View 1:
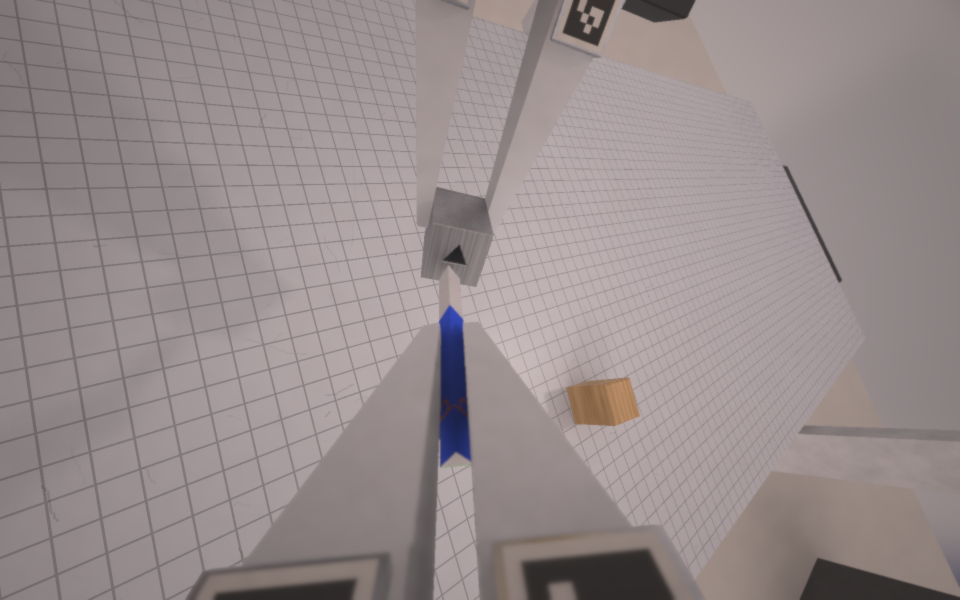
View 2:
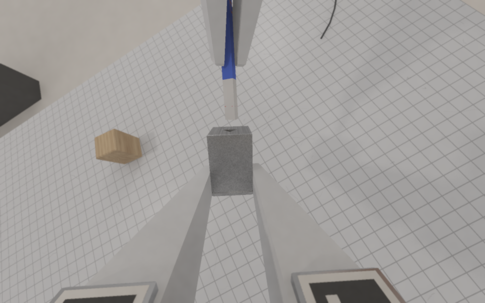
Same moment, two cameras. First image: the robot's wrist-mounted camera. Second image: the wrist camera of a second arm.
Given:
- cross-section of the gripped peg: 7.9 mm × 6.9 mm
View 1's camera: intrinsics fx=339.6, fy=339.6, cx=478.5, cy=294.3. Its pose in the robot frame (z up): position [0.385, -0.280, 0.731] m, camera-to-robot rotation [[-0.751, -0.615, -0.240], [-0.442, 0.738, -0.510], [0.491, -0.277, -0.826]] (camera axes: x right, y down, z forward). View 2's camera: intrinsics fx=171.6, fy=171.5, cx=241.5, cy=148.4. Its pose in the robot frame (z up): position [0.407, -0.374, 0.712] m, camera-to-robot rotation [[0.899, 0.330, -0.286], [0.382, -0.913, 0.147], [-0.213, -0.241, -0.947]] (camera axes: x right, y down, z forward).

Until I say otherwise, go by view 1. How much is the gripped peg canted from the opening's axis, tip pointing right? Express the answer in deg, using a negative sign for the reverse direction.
-1
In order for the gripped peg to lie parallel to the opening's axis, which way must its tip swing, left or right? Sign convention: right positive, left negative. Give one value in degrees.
1
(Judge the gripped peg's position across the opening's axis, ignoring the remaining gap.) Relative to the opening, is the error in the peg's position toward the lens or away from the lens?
Away from the lens
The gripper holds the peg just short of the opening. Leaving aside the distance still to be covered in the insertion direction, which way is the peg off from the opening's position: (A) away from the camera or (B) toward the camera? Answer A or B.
A
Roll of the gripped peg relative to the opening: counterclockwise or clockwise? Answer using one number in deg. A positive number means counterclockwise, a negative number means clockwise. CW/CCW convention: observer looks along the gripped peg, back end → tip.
16
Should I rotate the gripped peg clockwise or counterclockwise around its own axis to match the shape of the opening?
Clockwise
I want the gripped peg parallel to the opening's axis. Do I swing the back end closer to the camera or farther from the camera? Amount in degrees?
2° closer
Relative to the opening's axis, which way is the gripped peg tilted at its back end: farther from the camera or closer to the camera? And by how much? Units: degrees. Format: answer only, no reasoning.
2° farther
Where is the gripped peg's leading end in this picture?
(449, 274)
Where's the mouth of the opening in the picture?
(456, 257)
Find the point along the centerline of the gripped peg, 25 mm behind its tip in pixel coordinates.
(451, 321)
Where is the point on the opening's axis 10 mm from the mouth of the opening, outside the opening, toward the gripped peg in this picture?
(456, 272)
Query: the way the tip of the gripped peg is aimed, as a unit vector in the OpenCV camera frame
[-0.09, -0.64, 0.76]
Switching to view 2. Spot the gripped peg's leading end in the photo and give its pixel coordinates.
(232, 119)
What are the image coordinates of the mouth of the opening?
(230, 129)
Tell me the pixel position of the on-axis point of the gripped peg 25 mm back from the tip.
(230, 73)
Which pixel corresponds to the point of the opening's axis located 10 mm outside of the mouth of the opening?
(229, 111)
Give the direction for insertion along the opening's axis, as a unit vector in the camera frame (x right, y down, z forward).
[0.03, 0.96, 0.29]
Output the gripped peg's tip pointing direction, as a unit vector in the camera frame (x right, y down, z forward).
[0.05, 0.96, 0.27]
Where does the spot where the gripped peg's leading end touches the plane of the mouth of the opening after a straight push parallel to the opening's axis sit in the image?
(233, 128)
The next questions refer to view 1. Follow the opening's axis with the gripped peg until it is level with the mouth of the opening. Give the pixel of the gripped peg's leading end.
(448, 266)
